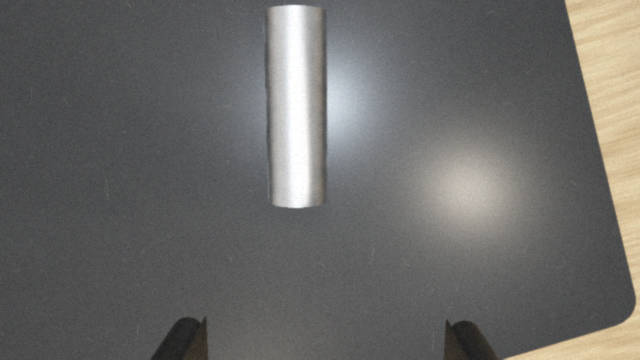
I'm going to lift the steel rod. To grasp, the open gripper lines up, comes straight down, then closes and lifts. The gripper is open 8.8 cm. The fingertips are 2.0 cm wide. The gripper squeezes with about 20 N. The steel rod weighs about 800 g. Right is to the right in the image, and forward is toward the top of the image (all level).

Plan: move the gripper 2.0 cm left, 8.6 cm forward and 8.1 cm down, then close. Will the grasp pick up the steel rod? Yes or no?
No
